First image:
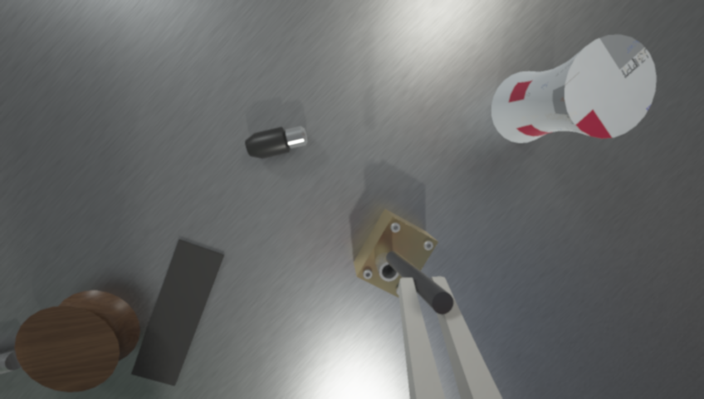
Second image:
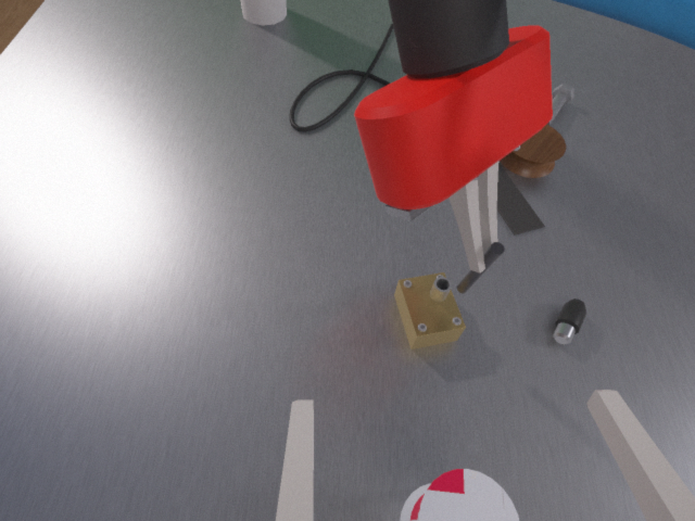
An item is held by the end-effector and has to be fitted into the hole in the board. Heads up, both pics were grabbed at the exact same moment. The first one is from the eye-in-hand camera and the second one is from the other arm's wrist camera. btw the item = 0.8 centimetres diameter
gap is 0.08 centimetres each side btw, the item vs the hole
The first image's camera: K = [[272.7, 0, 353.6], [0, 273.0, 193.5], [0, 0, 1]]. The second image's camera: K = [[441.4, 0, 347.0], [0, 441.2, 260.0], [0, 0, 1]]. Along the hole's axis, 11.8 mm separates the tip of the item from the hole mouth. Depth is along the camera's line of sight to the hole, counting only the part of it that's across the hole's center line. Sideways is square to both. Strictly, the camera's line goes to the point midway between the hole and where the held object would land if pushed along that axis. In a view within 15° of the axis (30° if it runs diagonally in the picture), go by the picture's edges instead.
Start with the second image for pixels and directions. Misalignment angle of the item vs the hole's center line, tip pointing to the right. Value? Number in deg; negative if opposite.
-6
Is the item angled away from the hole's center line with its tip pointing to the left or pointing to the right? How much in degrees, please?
left, 6°
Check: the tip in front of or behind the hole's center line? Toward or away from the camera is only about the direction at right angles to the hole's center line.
in front
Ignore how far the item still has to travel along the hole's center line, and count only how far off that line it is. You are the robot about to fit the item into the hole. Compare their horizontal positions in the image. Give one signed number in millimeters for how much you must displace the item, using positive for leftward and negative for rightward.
+13.2 mm
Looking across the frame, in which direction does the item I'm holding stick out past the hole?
To the right.
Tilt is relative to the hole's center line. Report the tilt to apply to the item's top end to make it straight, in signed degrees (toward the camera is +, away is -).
-5°
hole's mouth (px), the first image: (389, 271)
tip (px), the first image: (392, 257)
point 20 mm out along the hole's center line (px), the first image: (397, 287)
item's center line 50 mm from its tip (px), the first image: (428, 290)
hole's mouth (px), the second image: (442, 284)
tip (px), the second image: (462, 288)
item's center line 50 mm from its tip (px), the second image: (489, 257)
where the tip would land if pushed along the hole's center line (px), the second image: (457, 296)
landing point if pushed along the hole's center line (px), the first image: (388, 250)
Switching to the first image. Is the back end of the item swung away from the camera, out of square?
No
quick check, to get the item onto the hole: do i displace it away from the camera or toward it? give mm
away from the camera, 12.4 mm
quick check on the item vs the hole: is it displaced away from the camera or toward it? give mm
toward the camera, 12.4 mm
